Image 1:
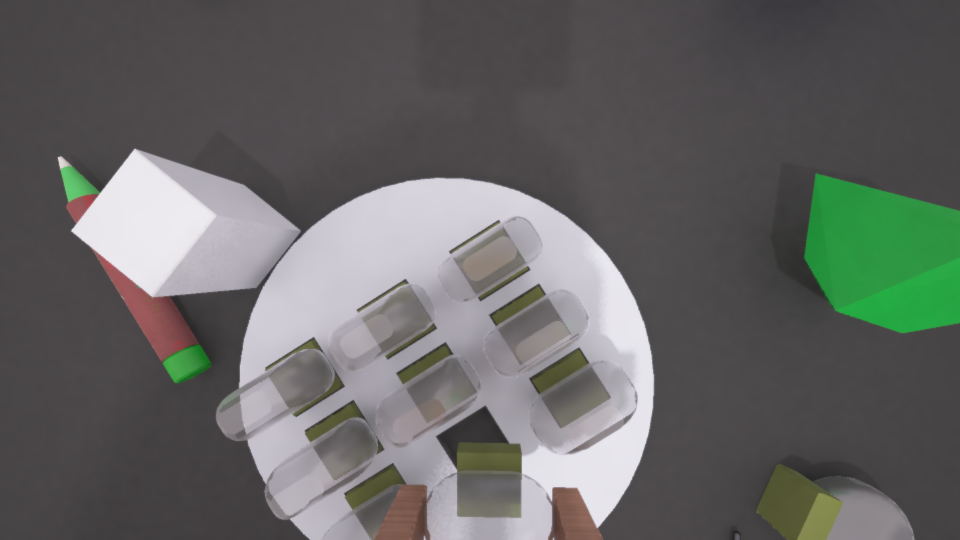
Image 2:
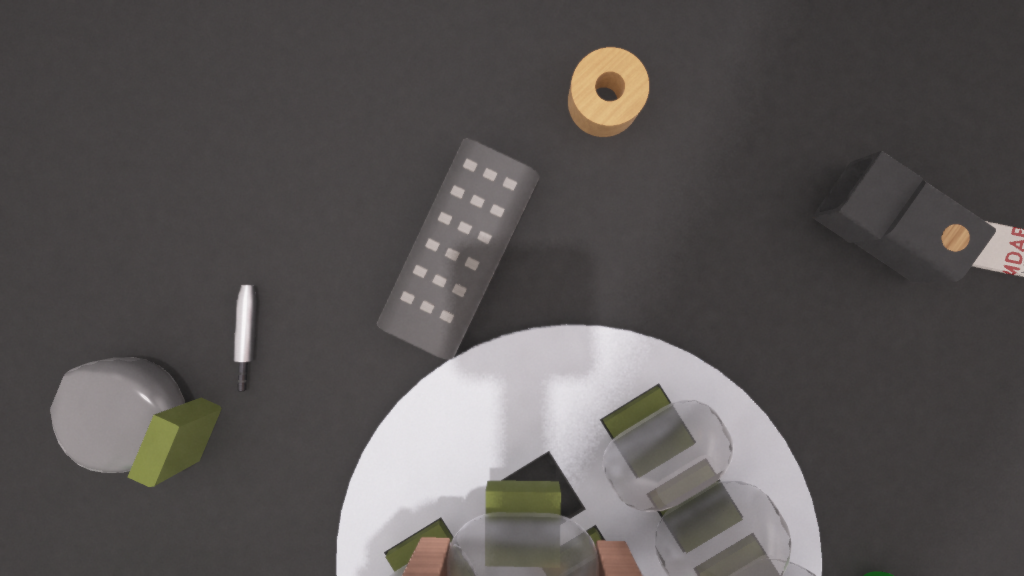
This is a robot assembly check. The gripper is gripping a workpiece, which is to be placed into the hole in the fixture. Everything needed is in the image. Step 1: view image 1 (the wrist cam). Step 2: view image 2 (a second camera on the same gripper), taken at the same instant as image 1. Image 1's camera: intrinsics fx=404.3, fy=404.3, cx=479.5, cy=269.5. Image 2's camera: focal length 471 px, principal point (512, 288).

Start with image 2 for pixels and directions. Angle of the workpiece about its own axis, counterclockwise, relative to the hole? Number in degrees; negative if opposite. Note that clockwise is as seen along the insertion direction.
-32
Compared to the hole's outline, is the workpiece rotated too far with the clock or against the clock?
with
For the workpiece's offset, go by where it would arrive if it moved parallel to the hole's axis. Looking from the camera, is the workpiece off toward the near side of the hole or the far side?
Near side
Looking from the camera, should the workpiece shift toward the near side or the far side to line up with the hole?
Far side
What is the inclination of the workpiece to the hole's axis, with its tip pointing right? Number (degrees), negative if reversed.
0
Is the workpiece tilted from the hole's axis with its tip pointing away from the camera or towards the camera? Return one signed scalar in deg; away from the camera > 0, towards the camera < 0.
0
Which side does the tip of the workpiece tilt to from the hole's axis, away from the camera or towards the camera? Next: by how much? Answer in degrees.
0 degrees
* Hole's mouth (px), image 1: (476, 445)
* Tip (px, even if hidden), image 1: (489, 471)
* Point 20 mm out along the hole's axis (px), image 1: (475, 465)
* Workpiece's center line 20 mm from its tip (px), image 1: (489, 497)
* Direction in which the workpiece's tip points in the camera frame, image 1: [0.03, -0.01, 1.00]
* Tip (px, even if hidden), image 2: (522, 514)
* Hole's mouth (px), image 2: (538, 497)
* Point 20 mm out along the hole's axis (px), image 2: (539, 521)
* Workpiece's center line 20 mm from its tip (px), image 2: (522, 542)
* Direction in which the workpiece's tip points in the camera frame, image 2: [0.03, -0.01, 1.00]
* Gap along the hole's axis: 20 mm
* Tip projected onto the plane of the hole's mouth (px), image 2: (523, 491)
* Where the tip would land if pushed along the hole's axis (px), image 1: (489, 451)
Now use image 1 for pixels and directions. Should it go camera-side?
Yes.
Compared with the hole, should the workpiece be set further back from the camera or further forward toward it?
Further forward
